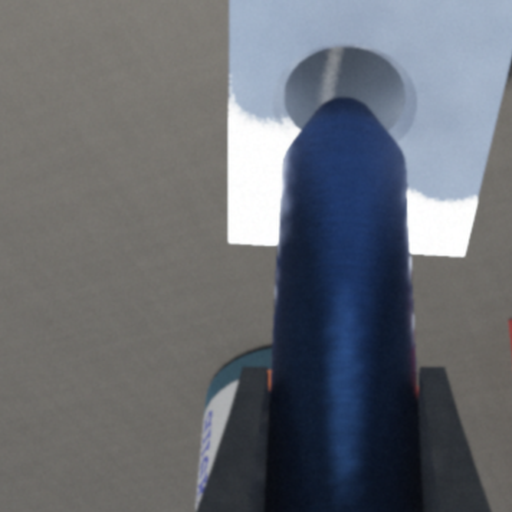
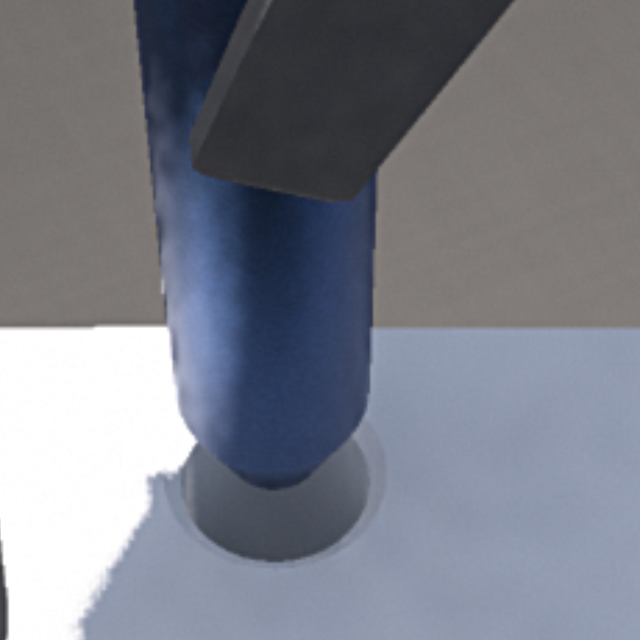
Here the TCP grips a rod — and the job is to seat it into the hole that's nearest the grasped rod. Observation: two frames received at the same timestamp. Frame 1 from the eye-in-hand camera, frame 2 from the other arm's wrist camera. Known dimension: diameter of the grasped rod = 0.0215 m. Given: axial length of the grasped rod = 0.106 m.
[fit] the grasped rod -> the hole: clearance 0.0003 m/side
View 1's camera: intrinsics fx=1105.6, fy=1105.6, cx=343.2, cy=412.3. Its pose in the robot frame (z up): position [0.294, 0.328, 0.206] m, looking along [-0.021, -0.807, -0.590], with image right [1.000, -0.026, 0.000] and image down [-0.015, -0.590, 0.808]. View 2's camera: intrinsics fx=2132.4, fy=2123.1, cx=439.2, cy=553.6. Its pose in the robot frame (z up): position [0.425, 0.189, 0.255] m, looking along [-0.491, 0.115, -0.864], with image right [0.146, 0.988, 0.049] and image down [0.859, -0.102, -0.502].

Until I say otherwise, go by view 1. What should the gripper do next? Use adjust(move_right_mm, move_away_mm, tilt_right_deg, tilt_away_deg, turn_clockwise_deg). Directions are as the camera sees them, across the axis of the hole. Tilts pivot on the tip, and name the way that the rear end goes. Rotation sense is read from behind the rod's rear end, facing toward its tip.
adjust(0.2, -0.1, 0, 0, 0)
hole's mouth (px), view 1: [344, 105]
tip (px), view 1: [343, 121]
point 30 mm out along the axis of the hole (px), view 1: [344, 223]
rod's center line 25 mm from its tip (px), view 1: [343, 220]
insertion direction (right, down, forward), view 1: [0.00, -0.81, 0.59]
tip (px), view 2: [274, 450]
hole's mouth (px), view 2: [275, 472]
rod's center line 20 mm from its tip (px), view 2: [270, 349]
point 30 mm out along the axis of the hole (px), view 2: [270, 319]
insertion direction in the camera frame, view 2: [-0.05, 0.50, 0.86]
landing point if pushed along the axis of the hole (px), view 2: [274, 470]
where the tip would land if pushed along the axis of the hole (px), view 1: [343, 105]
